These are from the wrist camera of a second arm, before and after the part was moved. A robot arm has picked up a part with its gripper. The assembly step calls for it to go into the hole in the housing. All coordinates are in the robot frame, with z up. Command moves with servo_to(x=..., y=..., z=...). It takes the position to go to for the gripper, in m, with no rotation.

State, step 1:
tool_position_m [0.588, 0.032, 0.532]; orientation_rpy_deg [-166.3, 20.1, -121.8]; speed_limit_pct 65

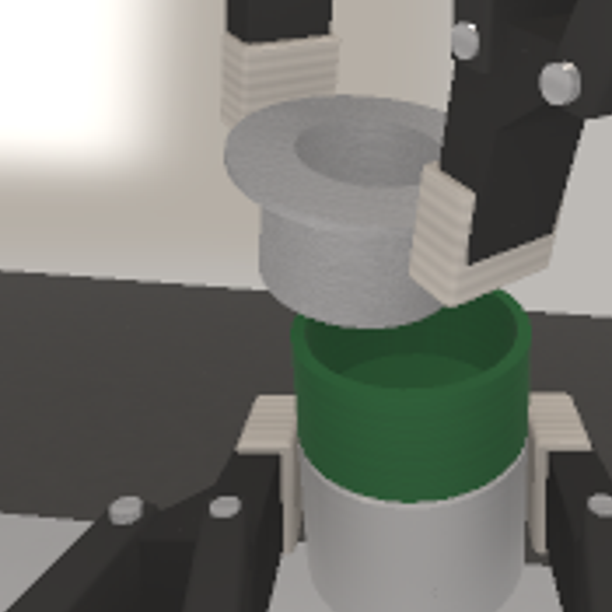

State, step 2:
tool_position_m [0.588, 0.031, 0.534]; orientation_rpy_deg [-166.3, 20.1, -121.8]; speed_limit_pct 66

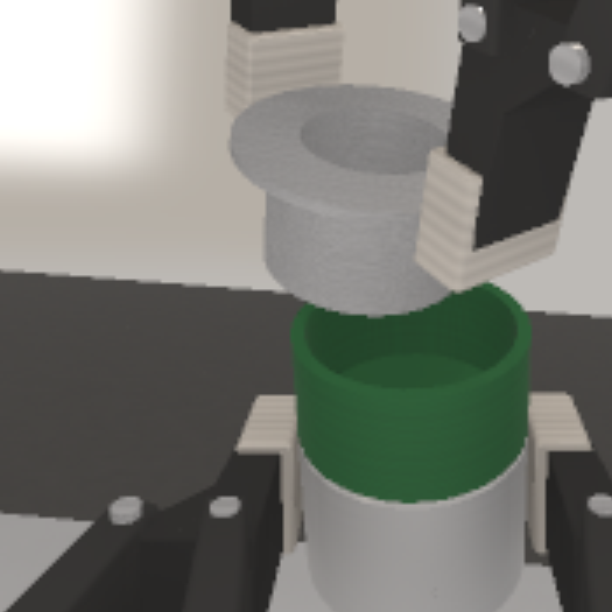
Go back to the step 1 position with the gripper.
servo_to(x=0.588, y=0.032, z=0.532)
